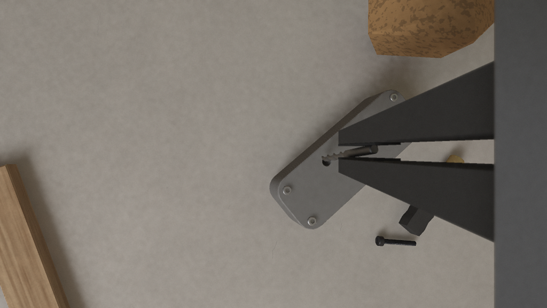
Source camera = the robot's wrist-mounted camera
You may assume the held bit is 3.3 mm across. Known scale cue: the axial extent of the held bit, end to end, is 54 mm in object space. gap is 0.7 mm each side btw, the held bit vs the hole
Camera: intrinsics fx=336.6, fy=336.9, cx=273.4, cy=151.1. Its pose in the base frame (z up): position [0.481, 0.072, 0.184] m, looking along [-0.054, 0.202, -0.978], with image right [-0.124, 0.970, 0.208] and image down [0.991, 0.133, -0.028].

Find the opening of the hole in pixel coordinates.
(326, 161)
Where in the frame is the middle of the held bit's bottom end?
(323, 158)
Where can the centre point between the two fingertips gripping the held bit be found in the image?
(349, 151)
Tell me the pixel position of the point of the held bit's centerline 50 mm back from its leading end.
(368, 150)
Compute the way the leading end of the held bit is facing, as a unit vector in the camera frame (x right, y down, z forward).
[-0.17, 0.08, 0.98]
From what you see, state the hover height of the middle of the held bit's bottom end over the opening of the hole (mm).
4.4 mm
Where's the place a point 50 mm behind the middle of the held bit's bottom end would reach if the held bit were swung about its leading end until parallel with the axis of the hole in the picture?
(374, 157)
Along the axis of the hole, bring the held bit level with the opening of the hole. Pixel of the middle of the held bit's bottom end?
(320, 158)
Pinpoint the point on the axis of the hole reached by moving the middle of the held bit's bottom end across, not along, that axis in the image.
(330, 161)
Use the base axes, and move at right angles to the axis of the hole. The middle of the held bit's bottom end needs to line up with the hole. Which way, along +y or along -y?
+y
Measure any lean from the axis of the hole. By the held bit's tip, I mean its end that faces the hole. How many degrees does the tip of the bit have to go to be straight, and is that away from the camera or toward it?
2°, toward the camera
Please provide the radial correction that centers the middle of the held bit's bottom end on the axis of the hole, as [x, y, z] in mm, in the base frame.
[0.9, 3.4, 0.0]
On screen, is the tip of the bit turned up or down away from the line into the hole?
down
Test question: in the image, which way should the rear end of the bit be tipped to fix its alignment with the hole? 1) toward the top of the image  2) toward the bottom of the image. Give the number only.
2
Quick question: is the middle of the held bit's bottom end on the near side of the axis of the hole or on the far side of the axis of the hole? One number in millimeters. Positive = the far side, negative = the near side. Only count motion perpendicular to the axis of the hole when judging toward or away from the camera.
-3.2
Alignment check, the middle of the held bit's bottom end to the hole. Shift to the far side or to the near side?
far side
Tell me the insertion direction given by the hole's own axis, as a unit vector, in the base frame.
[0.00, 0.00, -1.00]
